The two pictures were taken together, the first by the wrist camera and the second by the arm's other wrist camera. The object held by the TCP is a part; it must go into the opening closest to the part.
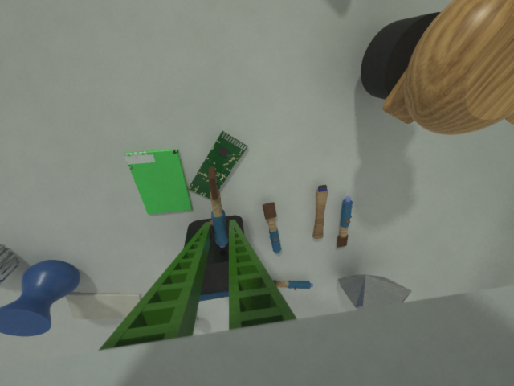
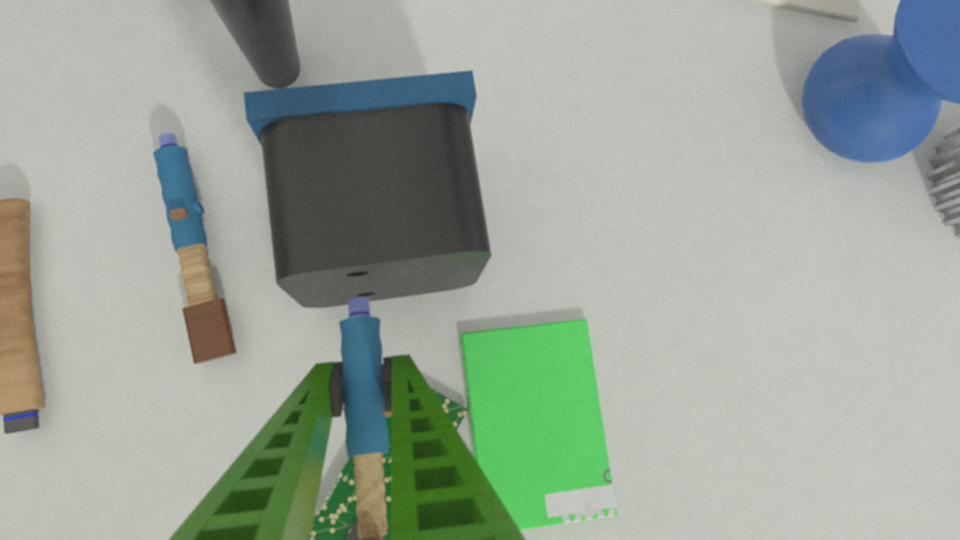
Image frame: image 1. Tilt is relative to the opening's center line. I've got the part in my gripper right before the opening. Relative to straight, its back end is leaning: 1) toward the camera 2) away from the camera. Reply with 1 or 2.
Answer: 1
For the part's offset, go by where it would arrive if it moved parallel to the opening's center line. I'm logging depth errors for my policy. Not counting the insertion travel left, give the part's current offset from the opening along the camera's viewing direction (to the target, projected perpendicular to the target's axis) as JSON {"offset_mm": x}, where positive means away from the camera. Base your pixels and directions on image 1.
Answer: {"offset_mm": 2.3}
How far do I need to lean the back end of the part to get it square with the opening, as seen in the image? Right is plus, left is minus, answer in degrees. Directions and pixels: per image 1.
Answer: -2°
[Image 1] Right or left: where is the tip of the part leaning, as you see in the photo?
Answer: left
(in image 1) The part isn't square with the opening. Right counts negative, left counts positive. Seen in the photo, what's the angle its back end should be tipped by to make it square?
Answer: 2°
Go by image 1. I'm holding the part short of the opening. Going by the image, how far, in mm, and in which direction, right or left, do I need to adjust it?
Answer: 1.0 mm, left
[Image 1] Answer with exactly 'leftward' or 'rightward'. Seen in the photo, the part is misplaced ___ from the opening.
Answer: rightward
